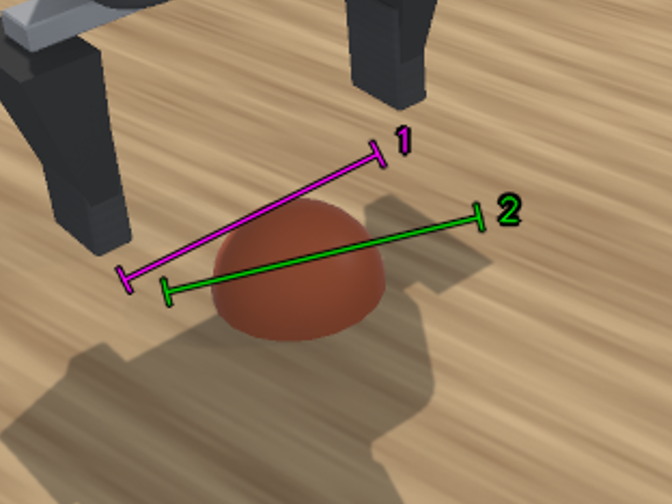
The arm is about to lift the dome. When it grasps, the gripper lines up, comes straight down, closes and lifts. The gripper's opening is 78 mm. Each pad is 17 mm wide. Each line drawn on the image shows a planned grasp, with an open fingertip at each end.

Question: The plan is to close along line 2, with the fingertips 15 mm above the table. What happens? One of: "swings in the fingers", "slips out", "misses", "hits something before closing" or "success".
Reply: slips out
